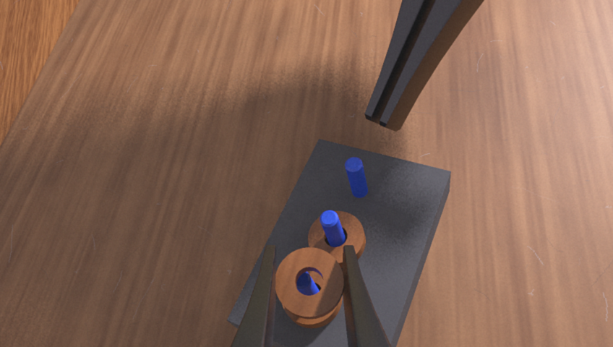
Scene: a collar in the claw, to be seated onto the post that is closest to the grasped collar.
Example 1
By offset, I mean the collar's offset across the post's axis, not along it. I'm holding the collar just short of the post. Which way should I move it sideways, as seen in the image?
Left.

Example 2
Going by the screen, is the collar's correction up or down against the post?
The correction is up on the screen.

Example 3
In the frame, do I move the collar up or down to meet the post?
up

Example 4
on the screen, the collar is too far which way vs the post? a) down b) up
a

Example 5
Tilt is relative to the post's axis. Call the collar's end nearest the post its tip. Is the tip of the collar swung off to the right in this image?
No.

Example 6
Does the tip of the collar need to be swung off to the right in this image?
Yes.

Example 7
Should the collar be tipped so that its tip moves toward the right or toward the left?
Its tip should move toward the right.

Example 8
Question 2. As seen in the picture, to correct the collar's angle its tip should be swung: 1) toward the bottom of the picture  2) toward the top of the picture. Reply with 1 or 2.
1

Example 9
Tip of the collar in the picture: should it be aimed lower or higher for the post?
lower

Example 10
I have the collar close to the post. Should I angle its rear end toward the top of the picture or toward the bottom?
Top
